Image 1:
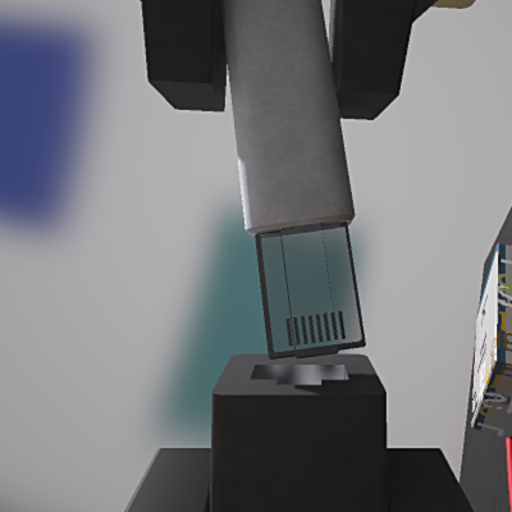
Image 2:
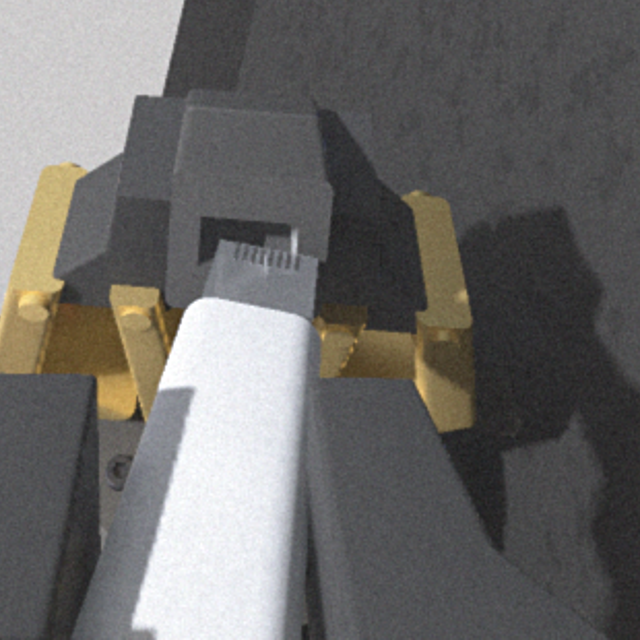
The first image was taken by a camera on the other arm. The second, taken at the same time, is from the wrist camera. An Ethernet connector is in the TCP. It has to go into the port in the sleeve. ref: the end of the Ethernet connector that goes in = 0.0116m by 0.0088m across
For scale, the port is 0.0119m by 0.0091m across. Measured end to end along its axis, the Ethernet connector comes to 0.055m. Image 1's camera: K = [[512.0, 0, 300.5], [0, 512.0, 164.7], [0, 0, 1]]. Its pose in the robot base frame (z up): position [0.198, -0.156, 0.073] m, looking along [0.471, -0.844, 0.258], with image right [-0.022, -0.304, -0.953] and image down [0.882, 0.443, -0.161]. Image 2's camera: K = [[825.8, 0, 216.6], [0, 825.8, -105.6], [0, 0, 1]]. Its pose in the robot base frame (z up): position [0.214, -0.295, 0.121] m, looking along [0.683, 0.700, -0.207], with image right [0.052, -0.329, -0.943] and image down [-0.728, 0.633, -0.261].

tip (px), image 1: (317, 349)
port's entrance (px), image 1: (299, 371)
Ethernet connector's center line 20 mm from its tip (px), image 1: (296, 192)
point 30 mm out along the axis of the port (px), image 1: (299, 137)
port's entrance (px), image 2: (247, 245)
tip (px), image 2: (265, 273)
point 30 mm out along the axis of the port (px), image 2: (244, 459)
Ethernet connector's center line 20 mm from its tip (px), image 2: (242, 389)
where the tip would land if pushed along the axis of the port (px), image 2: (265, 258)
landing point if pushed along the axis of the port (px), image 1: (317, 374)
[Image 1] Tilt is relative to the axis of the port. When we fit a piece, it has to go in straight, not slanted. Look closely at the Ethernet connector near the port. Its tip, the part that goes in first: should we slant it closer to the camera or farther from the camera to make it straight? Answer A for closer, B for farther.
B
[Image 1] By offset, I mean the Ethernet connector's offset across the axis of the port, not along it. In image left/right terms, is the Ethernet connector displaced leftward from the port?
No
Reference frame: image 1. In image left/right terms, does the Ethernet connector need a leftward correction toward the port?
Yes
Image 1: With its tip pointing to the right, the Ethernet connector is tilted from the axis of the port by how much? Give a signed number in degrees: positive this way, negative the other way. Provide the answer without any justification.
7.7
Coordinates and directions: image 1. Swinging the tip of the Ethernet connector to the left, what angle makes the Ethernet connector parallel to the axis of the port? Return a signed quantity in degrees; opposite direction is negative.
7.7
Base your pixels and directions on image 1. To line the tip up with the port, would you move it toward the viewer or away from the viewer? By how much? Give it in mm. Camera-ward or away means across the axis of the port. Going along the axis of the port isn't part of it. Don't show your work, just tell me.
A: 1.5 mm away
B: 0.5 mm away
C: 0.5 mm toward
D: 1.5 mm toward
A
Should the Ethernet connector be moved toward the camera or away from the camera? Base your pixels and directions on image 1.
away from the camera
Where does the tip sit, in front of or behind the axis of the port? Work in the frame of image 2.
behind
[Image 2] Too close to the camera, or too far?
Too far.
